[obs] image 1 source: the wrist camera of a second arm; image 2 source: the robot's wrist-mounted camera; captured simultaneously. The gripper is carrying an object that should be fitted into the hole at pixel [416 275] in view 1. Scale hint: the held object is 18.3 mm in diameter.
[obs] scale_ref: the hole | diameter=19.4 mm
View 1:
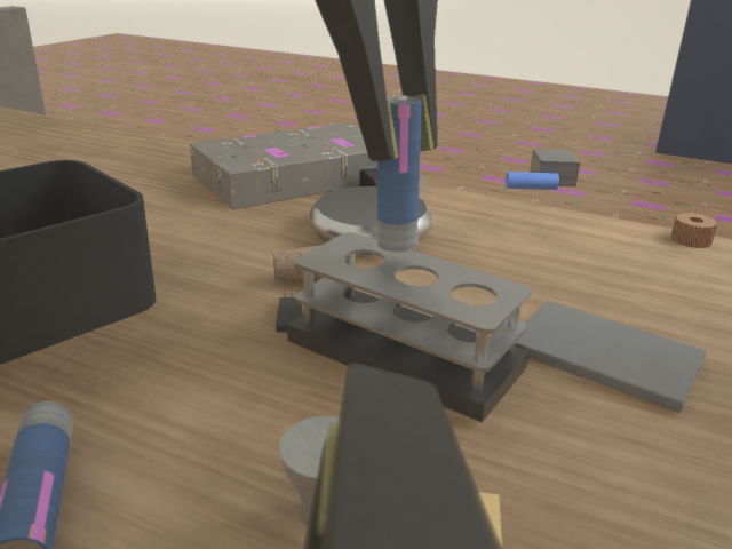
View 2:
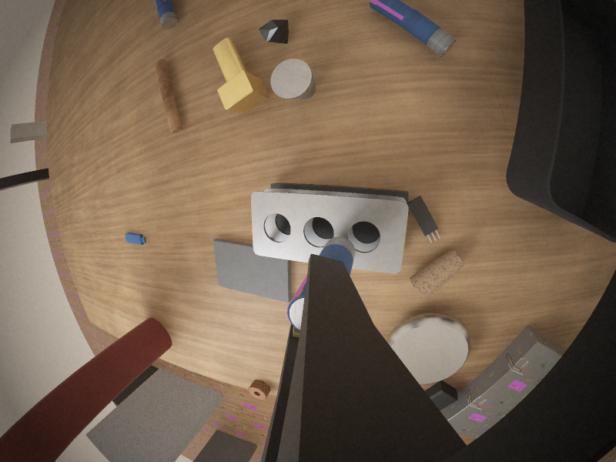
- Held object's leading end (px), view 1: (397, 244)
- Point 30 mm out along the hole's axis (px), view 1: (421, 211)
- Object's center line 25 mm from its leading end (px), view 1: (398, 192)
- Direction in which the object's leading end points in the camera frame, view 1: [0.01, 0.91, 0.42]
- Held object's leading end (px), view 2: (339, 251)
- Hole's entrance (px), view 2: (318, 232)
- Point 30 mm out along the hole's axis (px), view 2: (301, 248)
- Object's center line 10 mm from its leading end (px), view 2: (336, 258)
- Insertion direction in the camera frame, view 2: [0.29, -0.27, 0.92]
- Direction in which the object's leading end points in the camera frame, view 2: [0.24, -0.29, 0.93]
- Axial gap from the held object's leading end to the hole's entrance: 7.7 mm
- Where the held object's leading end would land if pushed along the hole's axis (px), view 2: (342, 247)
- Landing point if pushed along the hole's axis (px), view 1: (396, 260)
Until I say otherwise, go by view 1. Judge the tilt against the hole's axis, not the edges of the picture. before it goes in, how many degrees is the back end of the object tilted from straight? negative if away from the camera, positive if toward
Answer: -2°
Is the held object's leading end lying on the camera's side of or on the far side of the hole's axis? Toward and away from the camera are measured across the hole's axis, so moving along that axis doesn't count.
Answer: Far side
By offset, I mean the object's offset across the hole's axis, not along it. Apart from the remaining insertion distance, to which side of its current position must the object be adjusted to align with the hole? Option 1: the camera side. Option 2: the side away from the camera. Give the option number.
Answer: 1
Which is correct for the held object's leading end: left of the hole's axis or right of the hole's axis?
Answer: Left
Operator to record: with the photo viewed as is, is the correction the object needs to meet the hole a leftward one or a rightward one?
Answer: Rightward
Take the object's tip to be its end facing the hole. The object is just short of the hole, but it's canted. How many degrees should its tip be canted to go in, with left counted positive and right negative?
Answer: +2°
